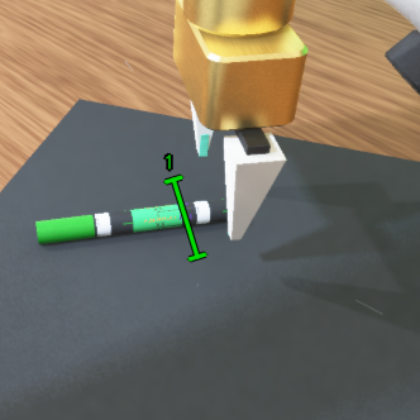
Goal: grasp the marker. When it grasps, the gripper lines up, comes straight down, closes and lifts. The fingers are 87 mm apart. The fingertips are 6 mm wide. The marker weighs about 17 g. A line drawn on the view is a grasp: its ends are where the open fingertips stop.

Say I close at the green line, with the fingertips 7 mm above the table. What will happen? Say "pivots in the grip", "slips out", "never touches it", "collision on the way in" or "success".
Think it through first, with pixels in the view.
Open fingertips: [173, 179] and [197, 256]
Way in: clear.
The fingers overlap it by 9 mm from their tips.
Width at the pads: 15 mm
Once gripped, the pads press on it head-on.
Weight: about 17 g
Center of mass: [133, 220], 37 mm horizontally from the middle of where it's gripped
The pads can hold that.
Answer: success
